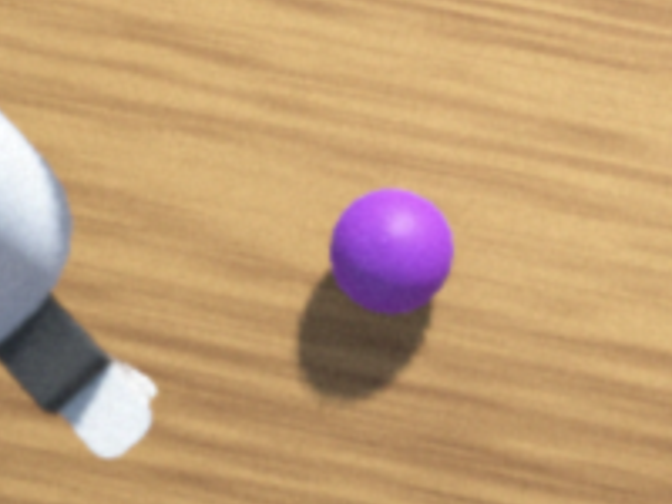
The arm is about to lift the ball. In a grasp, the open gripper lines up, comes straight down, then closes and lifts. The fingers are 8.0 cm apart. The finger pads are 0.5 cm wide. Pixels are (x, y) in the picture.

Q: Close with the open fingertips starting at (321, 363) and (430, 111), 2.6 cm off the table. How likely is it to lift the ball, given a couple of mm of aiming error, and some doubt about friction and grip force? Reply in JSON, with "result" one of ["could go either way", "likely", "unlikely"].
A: {"result": "could go either way"}
